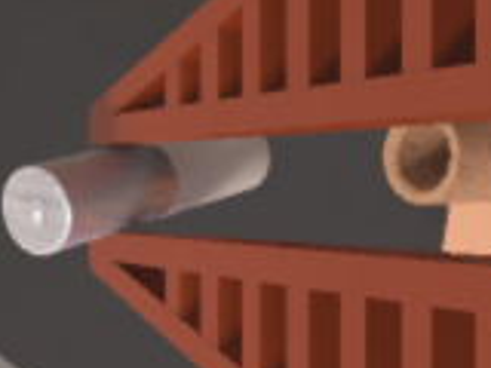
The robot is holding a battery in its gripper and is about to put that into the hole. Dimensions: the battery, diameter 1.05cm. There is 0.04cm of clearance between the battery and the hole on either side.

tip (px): (239, 153)
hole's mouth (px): (420, 155)
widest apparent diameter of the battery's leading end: 70 px
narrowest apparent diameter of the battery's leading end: 58 px
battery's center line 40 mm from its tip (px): (56, 205)
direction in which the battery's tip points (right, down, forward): [0.61, -0.17, 0.77]

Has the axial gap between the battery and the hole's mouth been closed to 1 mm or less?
no
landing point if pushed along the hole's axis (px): (420, 156)

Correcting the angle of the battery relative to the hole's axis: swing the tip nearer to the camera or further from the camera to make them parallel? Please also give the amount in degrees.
nearer, 16 deg

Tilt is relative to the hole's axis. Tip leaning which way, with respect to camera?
Away from the camera.

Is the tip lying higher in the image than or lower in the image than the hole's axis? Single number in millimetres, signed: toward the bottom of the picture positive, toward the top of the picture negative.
0.1

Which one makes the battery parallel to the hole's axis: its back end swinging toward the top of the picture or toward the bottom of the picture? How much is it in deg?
up, 9 deg

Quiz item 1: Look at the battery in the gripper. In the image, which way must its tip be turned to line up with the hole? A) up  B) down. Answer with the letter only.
B
